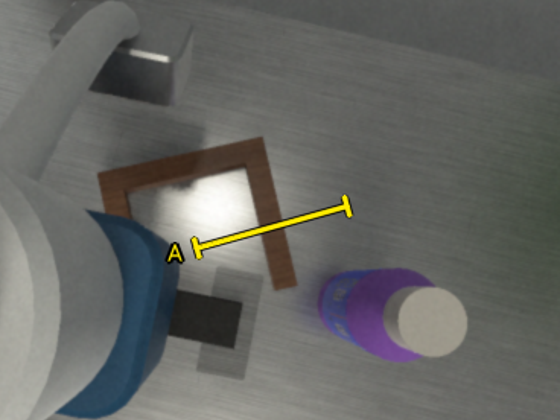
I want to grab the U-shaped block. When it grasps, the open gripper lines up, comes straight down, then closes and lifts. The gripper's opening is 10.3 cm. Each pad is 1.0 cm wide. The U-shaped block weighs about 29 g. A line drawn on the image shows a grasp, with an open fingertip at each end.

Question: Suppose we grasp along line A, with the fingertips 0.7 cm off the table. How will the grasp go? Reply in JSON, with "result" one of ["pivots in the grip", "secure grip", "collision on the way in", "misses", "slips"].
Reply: {"result": "secure grip"}
